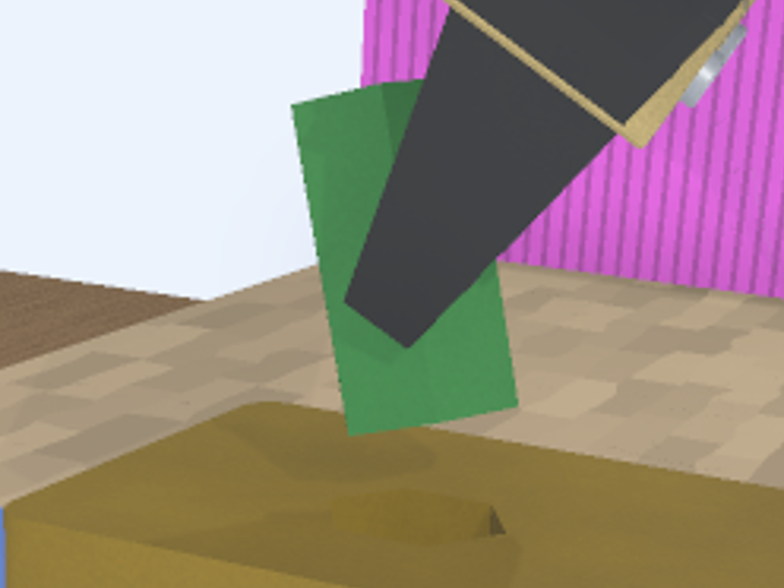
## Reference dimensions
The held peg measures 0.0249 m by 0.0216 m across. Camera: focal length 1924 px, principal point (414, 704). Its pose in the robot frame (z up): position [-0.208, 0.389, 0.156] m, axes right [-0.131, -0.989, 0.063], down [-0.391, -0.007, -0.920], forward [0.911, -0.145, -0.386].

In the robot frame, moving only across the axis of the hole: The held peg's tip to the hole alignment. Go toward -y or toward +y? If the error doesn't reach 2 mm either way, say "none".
none
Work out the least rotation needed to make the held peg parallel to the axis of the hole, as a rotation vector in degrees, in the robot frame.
[12, -13, 0]
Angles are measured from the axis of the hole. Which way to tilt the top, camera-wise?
Toward the camera.
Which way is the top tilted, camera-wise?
Away from the camera.
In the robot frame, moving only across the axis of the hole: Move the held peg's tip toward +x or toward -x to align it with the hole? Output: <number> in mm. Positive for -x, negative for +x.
0.9
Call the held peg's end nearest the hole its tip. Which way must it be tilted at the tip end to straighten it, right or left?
left
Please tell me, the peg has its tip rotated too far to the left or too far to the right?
Too far to the right.
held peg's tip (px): (431, 419)
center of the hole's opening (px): (415, 516)
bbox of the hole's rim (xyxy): [329, 489, 504, 545]
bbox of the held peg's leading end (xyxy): [347, 403, 517, 435]
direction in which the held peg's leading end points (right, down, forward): [0.17, 0.97, 0.20]
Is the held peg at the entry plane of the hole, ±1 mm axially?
no
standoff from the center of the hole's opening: 12.7 mm
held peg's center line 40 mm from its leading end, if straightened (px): (453, 93)
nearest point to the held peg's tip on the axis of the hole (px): (422, 420)
